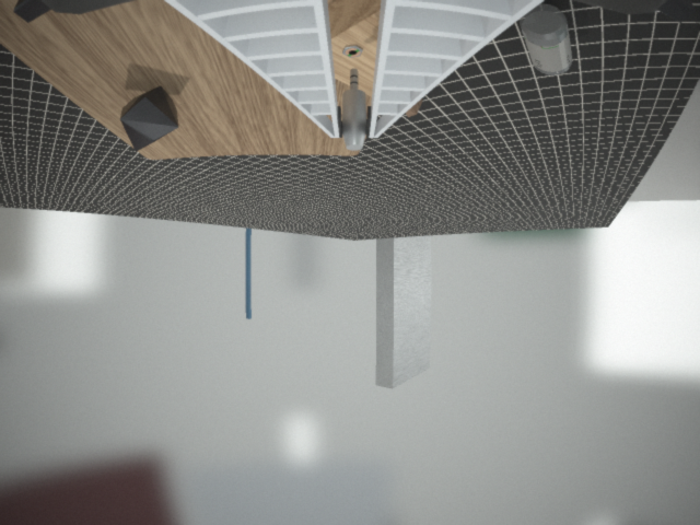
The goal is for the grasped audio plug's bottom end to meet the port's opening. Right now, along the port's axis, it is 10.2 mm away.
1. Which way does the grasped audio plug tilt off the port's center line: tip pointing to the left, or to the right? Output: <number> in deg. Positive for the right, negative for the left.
0
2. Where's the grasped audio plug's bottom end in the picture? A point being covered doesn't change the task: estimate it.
(354, 69)
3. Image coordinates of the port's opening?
(352, 52)
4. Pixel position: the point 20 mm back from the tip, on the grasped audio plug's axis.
(354, 106)
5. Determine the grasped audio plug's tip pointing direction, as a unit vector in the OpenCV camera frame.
[0.00, -1.00, 0.03]
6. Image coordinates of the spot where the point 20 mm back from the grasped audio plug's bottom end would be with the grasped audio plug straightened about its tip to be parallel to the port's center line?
(354, 106)
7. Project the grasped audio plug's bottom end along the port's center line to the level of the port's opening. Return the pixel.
(354, 52)
